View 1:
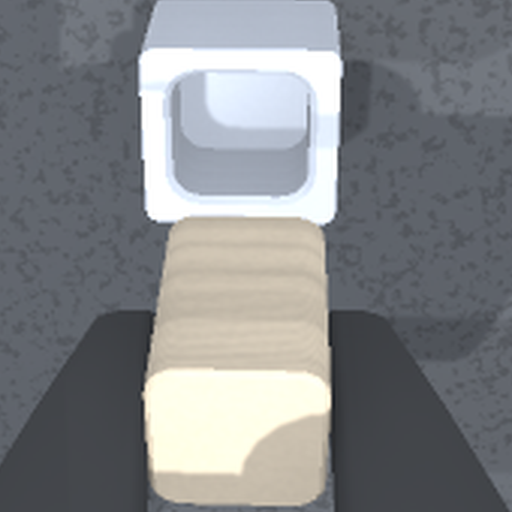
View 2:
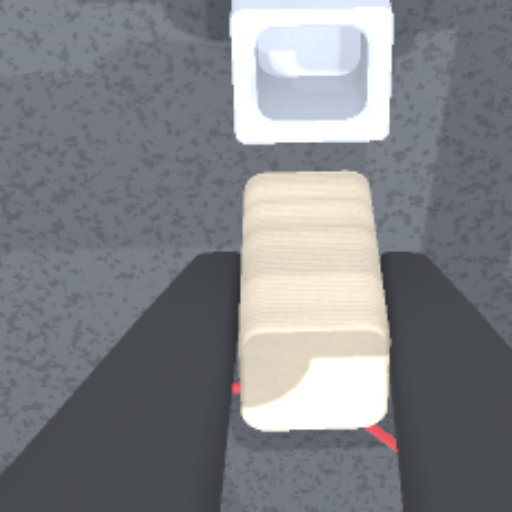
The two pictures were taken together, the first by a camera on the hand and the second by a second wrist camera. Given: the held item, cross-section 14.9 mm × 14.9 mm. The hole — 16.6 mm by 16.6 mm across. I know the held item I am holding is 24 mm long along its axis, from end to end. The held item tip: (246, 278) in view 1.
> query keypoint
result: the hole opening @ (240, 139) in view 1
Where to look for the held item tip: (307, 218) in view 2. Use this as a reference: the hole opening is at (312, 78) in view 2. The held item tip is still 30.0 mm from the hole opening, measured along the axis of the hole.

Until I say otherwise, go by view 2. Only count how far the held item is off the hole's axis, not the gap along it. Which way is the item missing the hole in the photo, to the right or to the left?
It's missing it to the left.
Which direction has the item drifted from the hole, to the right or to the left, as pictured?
It has drifted to the left.
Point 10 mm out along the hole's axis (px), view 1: (237, 180)
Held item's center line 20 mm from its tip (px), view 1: (238, 413)
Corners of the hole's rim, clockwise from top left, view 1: (168, 75), (311, 77), (307, 200), (173, 198)
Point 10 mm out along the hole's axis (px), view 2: (314, 117)
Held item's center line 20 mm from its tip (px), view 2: (313, 350)
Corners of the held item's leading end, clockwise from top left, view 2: (247, 173), (365, 170), (363, 259), (251, 262)
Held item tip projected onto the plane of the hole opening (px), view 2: (300, 80)
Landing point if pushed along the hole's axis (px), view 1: (254, 136)
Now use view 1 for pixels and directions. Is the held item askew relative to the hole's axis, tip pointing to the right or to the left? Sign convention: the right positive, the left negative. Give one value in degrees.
0
